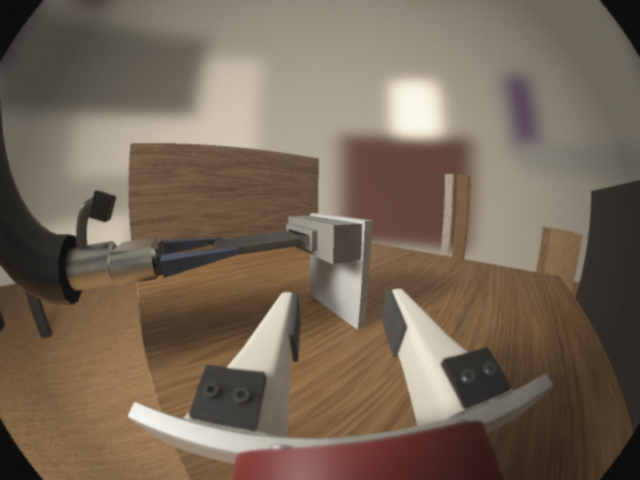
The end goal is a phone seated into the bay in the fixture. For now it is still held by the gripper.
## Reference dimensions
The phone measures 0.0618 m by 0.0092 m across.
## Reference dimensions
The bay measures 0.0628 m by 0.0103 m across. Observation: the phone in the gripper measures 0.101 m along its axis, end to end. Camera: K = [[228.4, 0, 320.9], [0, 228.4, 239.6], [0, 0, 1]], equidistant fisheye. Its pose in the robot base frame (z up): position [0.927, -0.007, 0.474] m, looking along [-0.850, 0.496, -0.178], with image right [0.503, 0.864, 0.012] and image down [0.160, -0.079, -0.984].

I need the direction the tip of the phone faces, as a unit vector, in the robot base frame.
[0.18, 0.98, 0.09]

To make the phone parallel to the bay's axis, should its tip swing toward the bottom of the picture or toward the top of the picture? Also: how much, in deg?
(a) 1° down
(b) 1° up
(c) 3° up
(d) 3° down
d

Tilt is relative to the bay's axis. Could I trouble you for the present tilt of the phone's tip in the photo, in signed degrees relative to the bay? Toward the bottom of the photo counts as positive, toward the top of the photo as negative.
-3°

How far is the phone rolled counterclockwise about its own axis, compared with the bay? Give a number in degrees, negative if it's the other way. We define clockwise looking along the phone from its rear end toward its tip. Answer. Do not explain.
0

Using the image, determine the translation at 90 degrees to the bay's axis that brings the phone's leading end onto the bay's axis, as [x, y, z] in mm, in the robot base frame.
[-2.6, 0.0, 0.8]

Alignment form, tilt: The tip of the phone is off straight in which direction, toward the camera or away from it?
The tip is off straight by 11° toward the camera.

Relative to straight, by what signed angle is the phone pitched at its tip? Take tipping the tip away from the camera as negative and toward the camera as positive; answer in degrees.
+11°

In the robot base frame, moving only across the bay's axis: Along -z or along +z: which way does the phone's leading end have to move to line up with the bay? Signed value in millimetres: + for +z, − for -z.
1

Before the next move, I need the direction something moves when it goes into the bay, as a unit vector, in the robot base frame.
[0.00, 1.00, 0.00]

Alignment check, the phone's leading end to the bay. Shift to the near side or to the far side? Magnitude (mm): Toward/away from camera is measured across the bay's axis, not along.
Can't tell exactly from this view: probably between 2 mm to the near side and 11 mm to the far side. I'd look again from closer, or from another side.
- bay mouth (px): (297, 236)
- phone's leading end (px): (294, 237)
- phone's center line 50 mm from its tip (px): (254, 242)
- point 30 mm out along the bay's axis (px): (275, 237)
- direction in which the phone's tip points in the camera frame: [0.94, -0.13, 0.32]
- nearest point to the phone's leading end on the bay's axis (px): (293, 236)
